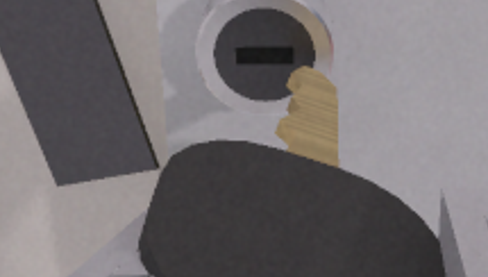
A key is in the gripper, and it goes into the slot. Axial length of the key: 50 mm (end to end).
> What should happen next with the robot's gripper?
Roll the key 21° counterclockwise, as seen from its rear end. Move the key 5.6 mm left and 0.9 mm toward the camera. Then slide it straight in.
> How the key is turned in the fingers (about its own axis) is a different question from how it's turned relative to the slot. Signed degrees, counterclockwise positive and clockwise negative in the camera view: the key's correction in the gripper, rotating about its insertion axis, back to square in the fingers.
21°
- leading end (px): (309, 74)
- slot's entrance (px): (264, 55)
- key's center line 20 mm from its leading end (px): (305, 159)
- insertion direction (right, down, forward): [-0.02, -0.40, 0.91]
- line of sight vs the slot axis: 23°
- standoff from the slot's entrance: 3.0 mm
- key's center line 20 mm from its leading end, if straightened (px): (308, 154)
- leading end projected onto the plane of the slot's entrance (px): (309, 64)
